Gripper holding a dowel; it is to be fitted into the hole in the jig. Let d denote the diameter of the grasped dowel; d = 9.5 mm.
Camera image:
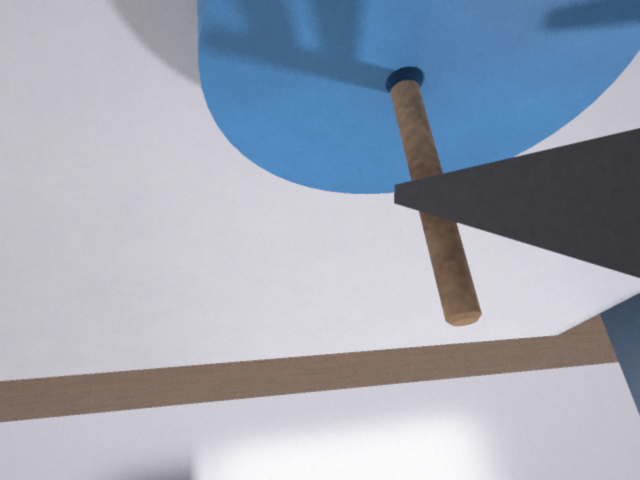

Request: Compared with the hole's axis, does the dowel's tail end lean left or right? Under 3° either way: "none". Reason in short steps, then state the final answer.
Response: Tip at [403, 87]
50 mm back along its center line: [438, 219]
If it were straight, that would be at [438, 218]
The difference has a component of 0.4 px left
At about 3.6 px/mm, that's 0.4 / 3.6 = 0.1 mm
Its tail end leans asin(0.1 / 50) = 0° that way
Answer: none
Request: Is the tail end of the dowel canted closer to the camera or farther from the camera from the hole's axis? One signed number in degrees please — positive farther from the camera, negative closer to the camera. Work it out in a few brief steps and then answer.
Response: If it were straight, the dowel would be seen about 49° from end-on
It's seen about 49° from end-on
Its tail end leans 49 - 49 = 0°
Answer: 0
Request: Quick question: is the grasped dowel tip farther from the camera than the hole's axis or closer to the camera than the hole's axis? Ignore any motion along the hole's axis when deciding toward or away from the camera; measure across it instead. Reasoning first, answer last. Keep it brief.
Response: Tip at [403, 87], hole at [405, 81]
Gap along the axis ≈ 1.3 mm
Pushed straight in, it lands at [403, 84]
Its miss has a component of 2.3 px farther from the camera
Scale that way ≈ 2.07 px/mm
Offset = 2.3 / 2.07 = 1.1 mm
Answer: Farther
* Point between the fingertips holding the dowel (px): [429, 195]
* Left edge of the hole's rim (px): [386, 87]
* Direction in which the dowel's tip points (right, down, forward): [-0.12, -0.89, 0.44]
